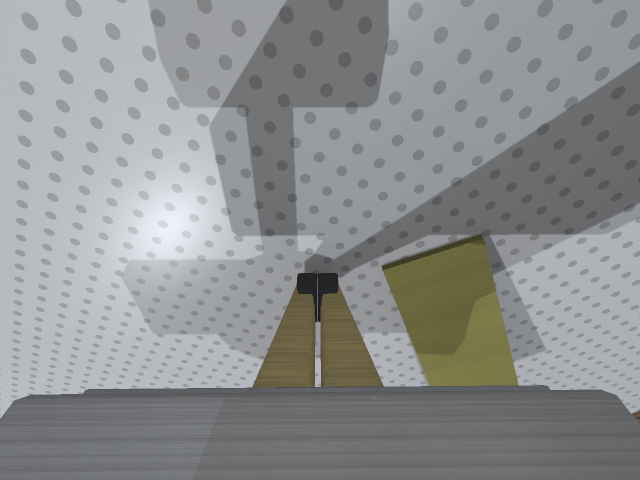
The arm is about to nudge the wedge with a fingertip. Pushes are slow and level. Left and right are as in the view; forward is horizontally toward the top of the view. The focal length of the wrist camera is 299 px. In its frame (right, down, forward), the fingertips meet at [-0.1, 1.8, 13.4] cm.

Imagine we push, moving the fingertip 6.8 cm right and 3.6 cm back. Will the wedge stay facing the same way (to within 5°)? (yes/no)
no

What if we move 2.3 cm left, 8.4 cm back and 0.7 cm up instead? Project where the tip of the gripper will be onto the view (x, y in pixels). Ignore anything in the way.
[280, 389]

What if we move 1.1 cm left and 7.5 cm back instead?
[300, 369]

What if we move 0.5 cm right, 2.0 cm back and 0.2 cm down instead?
[327, 307]

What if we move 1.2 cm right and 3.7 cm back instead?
[340, 330]

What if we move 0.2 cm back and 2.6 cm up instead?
[319, 332]
